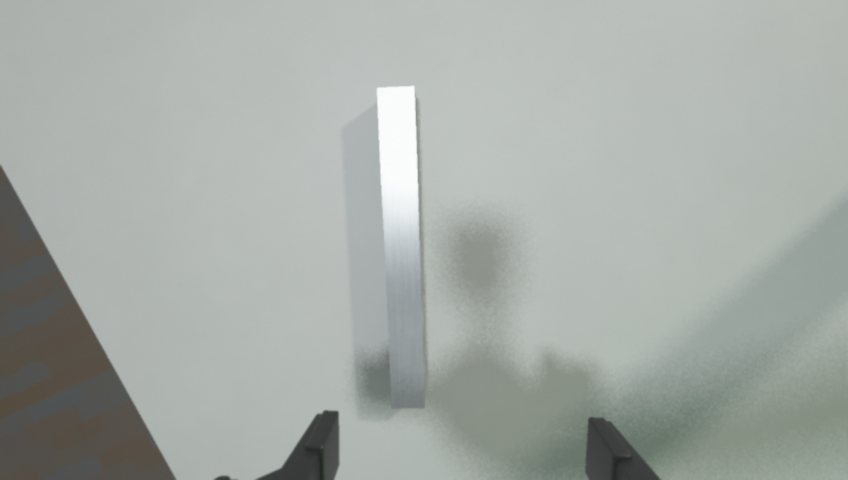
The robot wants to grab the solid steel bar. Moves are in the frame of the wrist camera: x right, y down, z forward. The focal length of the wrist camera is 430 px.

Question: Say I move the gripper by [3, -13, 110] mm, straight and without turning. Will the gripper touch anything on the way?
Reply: No

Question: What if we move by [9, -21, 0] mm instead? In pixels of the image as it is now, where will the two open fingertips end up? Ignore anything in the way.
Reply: [366, 376] and [613, 382]

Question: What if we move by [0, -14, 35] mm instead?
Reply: [355, 367] and [555, 371]

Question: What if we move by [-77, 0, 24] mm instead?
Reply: [160, 410] and [369, 416]

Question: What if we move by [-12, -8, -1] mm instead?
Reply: [304, 416] and [551, 423]

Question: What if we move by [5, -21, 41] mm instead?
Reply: [368, 348] and [561, 353]

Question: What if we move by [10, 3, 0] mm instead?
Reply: [367, 445] and [614, 453]

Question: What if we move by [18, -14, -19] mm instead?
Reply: [388, 420] and [671, 428]
